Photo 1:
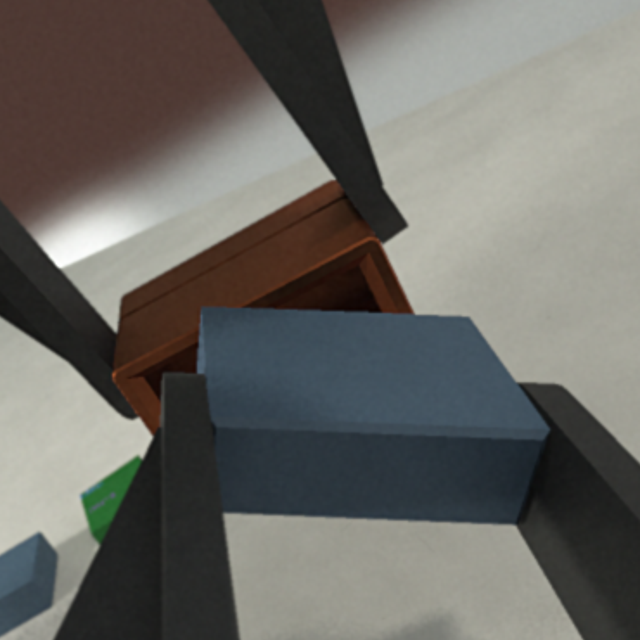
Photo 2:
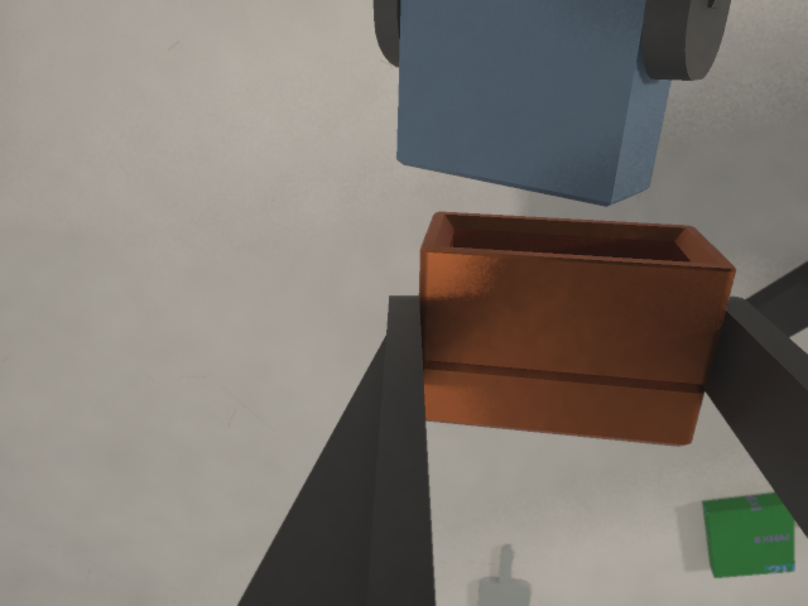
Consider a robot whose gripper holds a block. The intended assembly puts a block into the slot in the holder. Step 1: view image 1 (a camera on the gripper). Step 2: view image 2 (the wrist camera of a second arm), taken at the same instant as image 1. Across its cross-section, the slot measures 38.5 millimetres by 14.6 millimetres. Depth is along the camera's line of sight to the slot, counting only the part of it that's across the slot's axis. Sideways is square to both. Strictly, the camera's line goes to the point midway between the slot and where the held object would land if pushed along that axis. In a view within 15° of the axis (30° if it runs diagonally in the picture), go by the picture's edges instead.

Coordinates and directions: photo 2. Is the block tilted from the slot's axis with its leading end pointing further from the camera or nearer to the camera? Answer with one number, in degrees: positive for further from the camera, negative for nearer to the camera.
0

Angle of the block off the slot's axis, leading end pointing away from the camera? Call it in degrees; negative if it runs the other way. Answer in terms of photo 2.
0

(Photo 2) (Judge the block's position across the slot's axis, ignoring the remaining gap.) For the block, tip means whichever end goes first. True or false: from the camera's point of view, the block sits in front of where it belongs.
True

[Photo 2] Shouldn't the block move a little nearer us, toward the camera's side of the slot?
No

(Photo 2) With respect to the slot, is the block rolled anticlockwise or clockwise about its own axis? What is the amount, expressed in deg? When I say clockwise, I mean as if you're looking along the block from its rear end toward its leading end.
33° clockwise

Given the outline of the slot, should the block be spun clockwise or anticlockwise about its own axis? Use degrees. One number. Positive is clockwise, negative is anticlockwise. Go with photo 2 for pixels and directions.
-33

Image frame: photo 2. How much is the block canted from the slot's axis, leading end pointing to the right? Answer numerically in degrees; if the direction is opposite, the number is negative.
-1

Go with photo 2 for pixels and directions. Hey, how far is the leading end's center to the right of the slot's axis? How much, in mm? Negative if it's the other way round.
-9.4

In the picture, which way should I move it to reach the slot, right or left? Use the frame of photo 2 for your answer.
right
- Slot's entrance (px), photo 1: x=268, y=363
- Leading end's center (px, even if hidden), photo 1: x=327, y=351
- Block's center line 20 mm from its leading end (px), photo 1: x=352, y=426
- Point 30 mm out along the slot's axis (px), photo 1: x=294, y=472
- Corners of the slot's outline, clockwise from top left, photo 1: x=142, y=382, x=361, y=269, x=399, y=344, x=186, y=446
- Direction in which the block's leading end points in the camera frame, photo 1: [0.04, -0.52, 0.86]
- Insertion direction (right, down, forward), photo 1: [0.02, -0.51, 0.86]
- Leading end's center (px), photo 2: x=514, y=177
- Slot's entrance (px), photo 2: x=566, y=236
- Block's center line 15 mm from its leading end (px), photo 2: x=525, y=76
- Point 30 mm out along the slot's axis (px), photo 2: x=593, y=39
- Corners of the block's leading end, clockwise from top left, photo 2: x=403, y=165, x=446, y=156, x=640, y=192, x=606, y=206
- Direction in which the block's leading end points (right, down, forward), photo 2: [-0.03, 0.91, 0.41]
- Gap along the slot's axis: 9.9 mm
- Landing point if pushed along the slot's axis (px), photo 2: x=508, y=237
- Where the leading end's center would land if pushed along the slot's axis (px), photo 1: x=316, y=322
